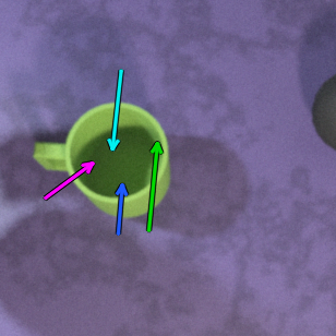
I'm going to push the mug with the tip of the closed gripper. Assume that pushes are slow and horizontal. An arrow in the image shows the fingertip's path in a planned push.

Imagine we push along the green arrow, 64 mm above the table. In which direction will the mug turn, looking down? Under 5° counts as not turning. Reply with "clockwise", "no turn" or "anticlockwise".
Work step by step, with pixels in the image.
The push goes from (148, 230) to (157, 143).
In the image, it goes mostly up.
The center of mass is at (115, 164). Projected to the push's height, it's at (111, 156).
The push's line passes right of the center of mass.
Pushing up, right of the center of mass, turns it counterclockwise.
Answer: anticlockwise
